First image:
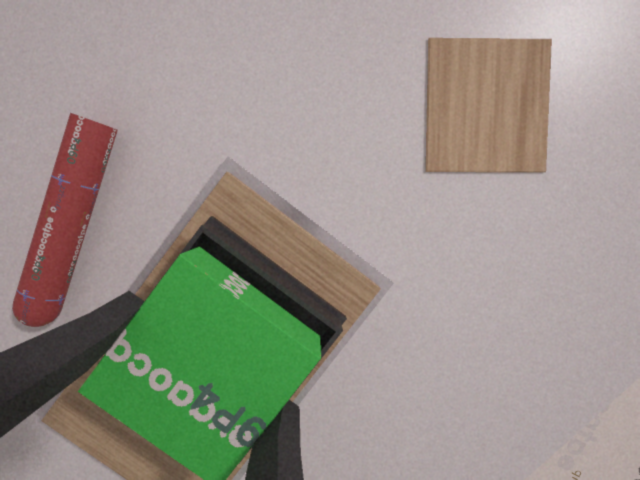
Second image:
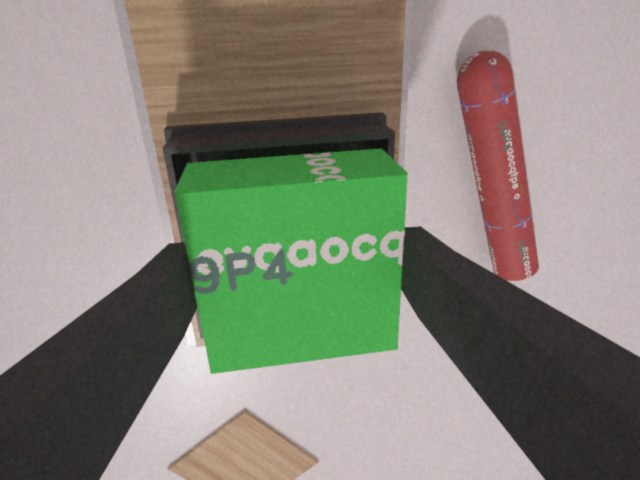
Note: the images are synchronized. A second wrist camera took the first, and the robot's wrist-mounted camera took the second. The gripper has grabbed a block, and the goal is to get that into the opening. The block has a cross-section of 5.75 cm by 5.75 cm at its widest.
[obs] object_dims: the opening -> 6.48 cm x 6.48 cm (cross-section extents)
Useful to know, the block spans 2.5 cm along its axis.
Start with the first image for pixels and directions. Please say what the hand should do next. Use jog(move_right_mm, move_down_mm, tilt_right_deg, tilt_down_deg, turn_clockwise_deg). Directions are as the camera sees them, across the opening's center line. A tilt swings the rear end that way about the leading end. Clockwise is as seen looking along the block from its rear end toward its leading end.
jog(1.5, -0.4, 0, 0, 0)
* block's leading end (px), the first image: (216, 349)
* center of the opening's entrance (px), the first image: (220, 347)
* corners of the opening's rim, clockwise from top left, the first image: (202, 232), (336, 331), (237, 457), (104, 363)
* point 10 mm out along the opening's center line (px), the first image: (214, 356)
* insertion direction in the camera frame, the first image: [-0.02, -0.08, 1.00]
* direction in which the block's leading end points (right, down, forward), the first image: [-0.02, -0.08, 1.00]
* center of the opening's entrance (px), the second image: (290, 243)
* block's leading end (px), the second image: (293, 241)
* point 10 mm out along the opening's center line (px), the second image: (292, 257)
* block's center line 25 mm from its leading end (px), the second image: (301, 281)
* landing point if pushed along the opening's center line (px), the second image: (292, 239)
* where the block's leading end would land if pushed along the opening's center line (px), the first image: (216, 348)
